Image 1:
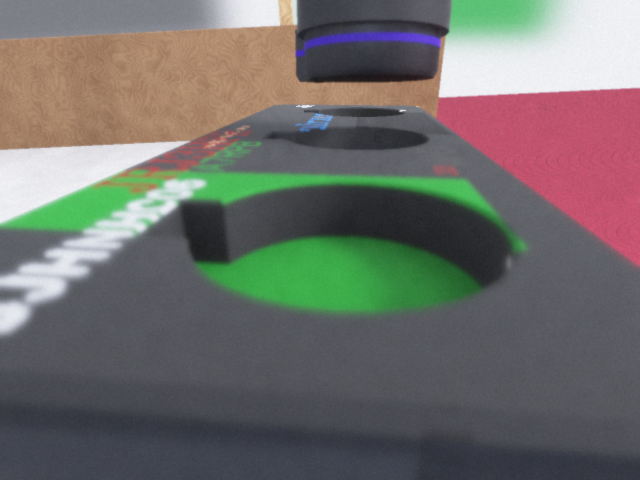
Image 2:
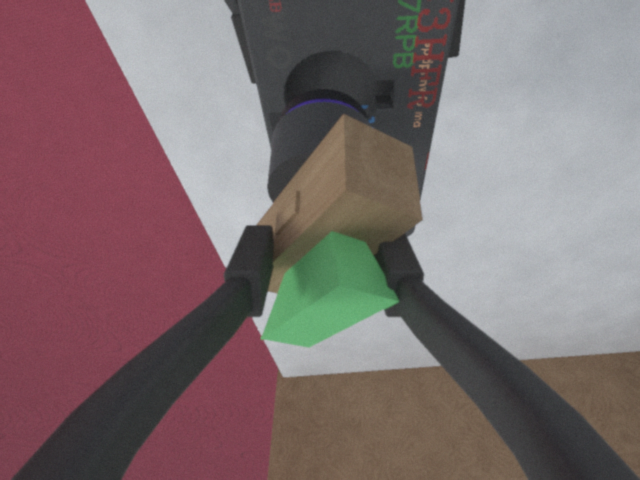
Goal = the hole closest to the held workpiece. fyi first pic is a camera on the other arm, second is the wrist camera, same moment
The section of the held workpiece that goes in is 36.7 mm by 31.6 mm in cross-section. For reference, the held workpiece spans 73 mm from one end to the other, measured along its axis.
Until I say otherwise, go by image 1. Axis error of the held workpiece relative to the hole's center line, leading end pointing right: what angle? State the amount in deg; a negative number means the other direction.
+1
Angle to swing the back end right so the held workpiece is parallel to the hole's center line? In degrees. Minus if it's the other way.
+1
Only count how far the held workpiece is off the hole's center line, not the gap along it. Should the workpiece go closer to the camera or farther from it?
Closer
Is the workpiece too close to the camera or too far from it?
Too far
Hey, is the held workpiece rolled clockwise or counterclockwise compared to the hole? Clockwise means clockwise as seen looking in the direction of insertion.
clockwise
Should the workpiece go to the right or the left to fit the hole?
It should go to the left.
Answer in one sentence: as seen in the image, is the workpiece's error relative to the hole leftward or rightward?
Its error is rightward.
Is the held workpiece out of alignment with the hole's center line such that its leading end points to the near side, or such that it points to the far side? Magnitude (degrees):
near side, 5°
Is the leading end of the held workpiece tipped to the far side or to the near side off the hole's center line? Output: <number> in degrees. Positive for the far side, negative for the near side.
-5
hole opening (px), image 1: (356, 136)
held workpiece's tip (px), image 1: (370, 79)
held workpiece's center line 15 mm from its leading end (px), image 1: (372, 9)
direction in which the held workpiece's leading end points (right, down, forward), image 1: [0.00, 0.95, 0.32]
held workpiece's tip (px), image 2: (323, 124)
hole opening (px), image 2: (331, 98)
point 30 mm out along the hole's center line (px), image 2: (330, 152)
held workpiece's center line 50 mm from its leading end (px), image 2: (322, 245)
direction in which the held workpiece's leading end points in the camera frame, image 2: [0.01, -0.85, 0.53]
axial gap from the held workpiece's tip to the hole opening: 1.3 cm
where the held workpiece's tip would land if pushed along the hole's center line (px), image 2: (324, 102)
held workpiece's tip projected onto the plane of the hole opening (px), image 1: (367, 135)
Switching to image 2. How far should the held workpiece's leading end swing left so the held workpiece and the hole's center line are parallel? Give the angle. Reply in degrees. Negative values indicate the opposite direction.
-1
